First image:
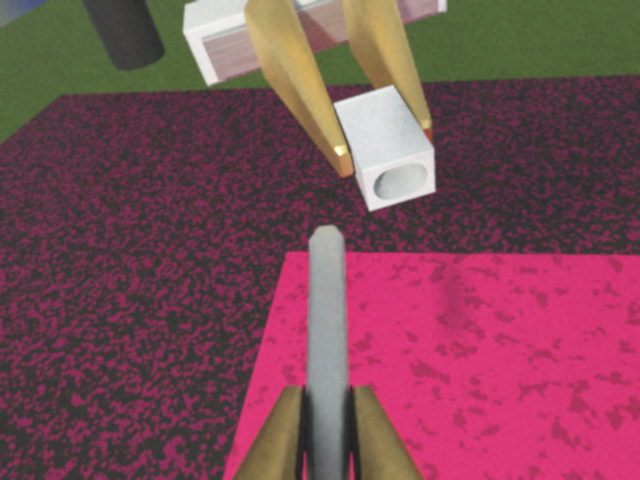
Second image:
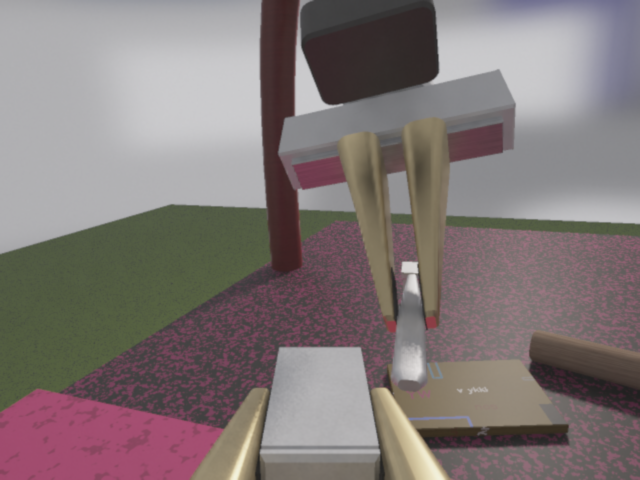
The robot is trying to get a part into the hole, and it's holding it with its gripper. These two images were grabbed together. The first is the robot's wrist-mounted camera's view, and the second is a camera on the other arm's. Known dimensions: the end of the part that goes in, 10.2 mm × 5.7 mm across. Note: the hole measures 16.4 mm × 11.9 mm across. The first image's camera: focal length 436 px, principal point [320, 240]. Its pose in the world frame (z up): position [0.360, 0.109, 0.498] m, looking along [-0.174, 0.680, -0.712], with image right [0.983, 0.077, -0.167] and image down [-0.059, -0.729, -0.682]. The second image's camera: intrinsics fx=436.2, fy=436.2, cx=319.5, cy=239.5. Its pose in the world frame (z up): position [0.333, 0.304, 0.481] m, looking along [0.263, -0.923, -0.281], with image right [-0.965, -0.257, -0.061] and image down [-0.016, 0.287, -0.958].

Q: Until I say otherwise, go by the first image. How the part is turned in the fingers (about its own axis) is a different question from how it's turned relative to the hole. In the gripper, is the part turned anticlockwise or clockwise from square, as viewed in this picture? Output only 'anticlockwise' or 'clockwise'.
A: anticlockwise
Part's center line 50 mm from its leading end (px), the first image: [327, 401]
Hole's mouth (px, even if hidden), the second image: [319, 374]
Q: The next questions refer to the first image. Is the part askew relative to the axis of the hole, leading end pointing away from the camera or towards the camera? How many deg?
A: Towards, 3 deg
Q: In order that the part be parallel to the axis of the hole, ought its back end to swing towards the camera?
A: Yes
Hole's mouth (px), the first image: [400, 182]
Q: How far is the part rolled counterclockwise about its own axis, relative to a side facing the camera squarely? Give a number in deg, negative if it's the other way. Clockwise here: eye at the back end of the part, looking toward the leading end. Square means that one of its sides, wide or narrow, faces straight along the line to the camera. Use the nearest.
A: 11
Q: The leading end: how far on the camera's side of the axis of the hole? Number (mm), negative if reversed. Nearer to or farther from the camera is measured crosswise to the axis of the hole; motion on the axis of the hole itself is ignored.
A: -3.0
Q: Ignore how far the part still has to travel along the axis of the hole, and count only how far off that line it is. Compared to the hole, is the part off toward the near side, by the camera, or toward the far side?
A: Toward the far side, 3.0 mm.
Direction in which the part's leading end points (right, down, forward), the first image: [0.01, -0.80, 0.61]
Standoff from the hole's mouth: 4.1 mm
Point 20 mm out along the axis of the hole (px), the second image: [319, 338]
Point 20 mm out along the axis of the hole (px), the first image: [424, 229]
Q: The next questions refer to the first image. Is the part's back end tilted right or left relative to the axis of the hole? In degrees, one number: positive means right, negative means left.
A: -12
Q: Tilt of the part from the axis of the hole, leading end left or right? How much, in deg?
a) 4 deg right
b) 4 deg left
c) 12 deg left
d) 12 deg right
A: d
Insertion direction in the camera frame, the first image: [-0.19, -0.71, 0.68]
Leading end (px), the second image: [409, 385]
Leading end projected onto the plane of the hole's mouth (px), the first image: [324, 219]
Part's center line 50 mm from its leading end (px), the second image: [410, 320]
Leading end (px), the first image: [326, 229]
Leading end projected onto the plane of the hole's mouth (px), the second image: [412, 394]
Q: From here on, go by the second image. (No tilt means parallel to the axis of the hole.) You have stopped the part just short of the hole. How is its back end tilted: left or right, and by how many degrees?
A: Right, 11°
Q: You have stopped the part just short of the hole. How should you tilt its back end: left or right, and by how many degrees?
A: Left, 11°
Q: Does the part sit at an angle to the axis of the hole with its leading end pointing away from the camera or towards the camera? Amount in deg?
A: Towards, 6 deg
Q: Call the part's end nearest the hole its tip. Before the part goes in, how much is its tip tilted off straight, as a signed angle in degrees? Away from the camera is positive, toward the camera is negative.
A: -6°
